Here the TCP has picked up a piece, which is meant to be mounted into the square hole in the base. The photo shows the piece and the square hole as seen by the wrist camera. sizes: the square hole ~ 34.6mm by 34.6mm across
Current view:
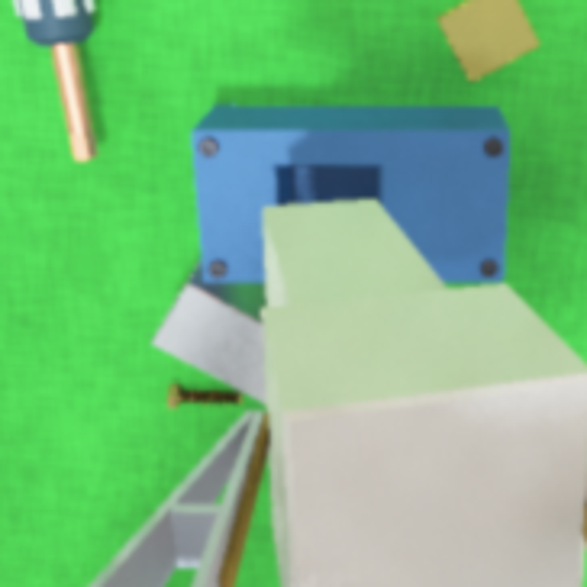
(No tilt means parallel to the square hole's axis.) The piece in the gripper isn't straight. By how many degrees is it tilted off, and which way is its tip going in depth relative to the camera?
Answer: 7°, tip away from the camera
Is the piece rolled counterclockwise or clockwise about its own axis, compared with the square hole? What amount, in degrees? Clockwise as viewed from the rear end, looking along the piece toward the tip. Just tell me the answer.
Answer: 0°
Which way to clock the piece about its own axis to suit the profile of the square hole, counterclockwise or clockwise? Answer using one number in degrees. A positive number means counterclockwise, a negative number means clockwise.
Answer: 0
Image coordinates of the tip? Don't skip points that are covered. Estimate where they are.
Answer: (321, 256)
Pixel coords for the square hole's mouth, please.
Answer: (329, 215)
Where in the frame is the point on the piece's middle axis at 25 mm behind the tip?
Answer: (333, 284)
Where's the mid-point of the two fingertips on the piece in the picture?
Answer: (416, 424)
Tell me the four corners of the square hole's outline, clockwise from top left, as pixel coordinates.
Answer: (275, 167), (379, 167), (380, 262), (280, 262)
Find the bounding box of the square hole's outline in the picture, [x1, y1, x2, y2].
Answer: [275, 167, 380, 262]
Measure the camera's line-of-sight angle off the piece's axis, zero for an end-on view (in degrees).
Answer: 20
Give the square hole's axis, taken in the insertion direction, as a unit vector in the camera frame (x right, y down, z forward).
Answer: [-0.03, -0.33, 0.95]
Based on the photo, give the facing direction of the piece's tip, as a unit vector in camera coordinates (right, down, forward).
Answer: [-0.25, -0.24, 0.94]
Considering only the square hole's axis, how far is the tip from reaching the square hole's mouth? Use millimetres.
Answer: Unclear from this far: roughly 15 to 45 mm. A closer look would help.
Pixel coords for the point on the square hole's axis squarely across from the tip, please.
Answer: (321, 253)
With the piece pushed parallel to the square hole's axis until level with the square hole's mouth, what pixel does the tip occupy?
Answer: (329, 218)
